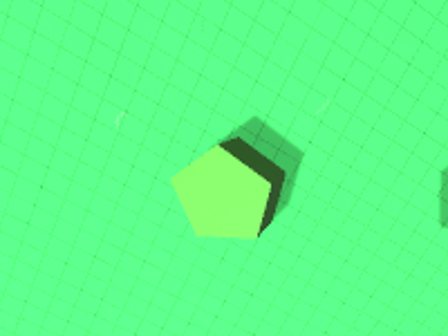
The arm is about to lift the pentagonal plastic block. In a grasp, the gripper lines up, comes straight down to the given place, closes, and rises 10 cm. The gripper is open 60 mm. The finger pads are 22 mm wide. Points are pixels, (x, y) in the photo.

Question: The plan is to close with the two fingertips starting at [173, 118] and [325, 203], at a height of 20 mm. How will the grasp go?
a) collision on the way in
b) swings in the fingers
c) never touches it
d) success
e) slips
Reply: d
